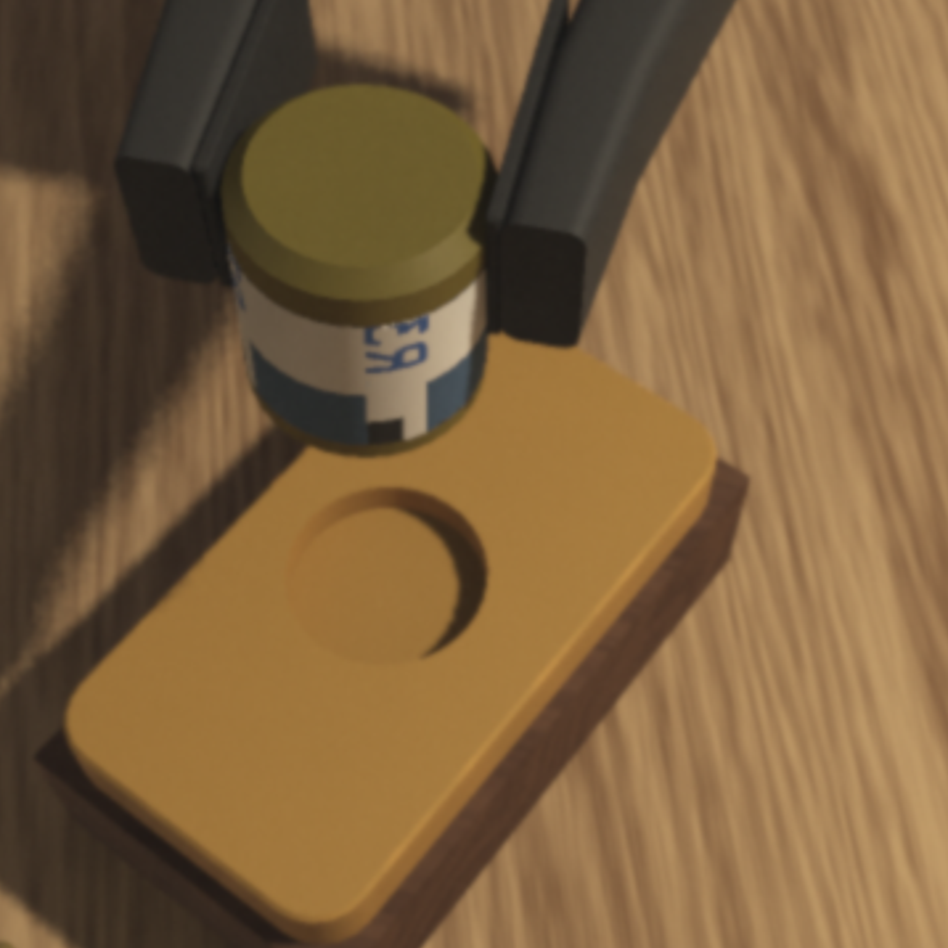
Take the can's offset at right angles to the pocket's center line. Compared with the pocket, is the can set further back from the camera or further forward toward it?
Further back

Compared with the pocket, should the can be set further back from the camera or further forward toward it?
Further forward

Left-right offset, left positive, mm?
-0.6 mm

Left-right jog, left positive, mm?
0.6 mm

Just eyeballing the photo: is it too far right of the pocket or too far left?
It's too far right.

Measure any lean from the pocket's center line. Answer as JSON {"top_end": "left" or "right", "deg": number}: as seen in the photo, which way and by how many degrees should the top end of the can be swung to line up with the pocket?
{"top_end": "left", "deg": 3}

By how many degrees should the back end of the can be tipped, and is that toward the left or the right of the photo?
3°, toward the left.
